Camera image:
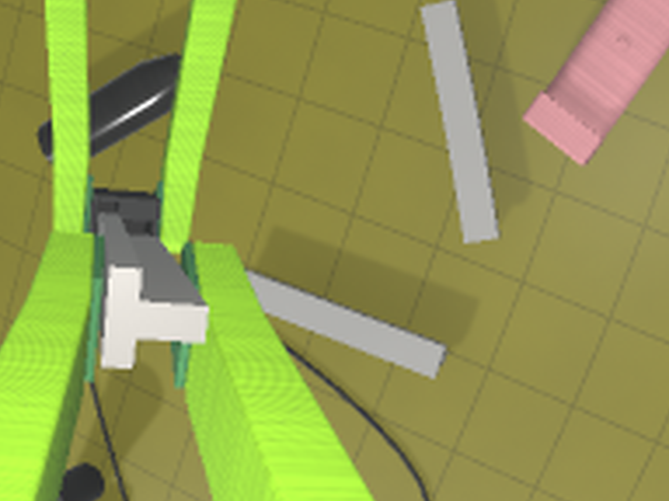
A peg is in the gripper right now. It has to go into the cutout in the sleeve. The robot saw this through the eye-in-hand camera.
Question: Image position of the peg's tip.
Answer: [127, 245]

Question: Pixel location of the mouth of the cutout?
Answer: [123, 230]

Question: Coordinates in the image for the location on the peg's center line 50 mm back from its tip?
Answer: [140, 278]

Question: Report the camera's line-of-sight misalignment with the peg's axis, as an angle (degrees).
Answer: 7°

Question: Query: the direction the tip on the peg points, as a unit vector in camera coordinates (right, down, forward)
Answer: [-0.01, -0.09, 1.00]

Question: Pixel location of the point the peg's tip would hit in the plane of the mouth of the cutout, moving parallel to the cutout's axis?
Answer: [123, 231]

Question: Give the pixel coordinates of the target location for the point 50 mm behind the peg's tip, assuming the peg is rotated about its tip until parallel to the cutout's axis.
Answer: [138, 278]

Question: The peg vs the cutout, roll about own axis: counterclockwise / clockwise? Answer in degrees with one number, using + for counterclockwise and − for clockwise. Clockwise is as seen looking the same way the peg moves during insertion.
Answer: 0

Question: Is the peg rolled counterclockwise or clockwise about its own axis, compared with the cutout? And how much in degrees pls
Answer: 0°
